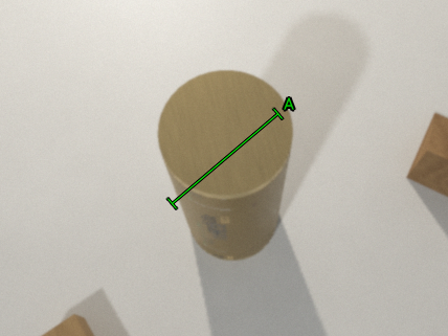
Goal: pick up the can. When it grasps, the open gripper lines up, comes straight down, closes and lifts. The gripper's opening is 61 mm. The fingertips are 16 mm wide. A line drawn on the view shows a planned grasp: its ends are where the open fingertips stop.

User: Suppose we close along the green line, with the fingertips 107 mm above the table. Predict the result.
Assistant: It's held firmly, and lifts cleanly.
